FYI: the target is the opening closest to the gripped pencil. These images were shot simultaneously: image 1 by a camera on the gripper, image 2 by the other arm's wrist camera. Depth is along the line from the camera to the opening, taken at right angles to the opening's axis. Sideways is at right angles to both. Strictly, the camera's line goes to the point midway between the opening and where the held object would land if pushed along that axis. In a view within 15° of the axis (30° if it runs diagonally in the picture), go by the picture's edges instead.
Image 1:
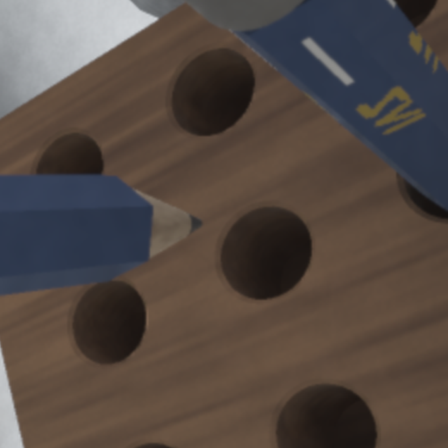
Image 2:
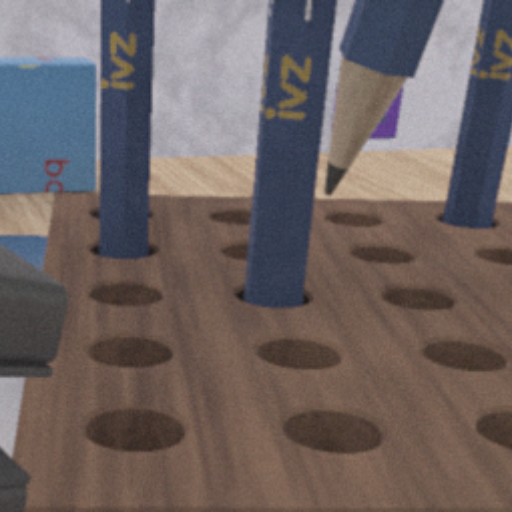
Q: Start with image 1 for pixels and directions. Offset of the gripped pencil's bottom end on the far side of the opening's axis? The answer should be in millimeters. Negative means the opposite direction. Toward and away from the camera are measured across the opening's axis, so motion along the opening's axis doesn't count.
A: -2.1
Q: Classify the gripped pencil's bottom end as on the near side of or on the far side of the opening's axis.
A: near side
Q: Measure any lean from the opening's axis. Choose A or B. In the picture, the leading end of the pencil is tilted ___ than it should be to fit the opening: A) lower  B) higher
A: B
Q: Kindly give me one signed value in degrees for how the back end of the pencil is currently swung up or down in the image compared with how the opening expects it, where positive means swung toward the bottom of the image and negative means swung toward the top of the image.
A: +13°
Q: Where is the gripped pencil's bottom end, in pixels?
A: (198, 223)
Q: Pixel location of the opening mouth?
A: (263, 252)
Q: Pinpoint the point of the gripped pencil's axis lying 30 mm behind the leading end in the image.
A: (34, 233)
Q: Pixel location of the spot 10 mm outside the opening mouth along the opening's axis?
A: (230, 236)
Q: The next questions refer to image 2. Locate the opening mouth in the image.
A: (298, 351)
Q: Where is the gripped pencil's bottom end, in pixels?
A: (327, 194)
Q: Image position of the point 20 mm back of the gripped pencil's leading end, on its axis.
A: (383, 42)
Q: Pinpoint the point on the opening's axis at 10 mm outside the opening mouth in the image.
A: (306, 285)
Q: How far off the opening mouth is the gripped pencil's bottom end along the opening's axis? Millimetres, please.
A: 22.5 mm
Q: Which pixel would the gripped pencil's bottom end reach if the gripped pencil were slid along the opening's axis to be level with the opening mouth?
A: (308, 347)
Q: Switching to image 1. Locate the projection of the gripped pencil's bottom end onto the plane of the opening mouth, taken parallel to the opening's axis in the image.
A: (276, 259)
